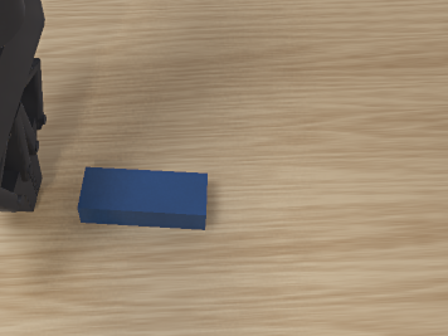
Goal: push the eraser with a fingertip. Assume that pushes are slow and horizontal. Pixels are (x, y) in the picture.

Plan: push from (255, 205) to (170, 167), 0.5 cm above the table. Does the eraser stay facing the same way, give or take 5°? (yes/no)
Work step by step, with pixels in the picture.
In the picture, it goes mostly left.
The center of mass is at (144, 197).
The push's line passes above the center of mass.
Pushing left, above the center of mass, turns it counterclockwise.
Answer: no
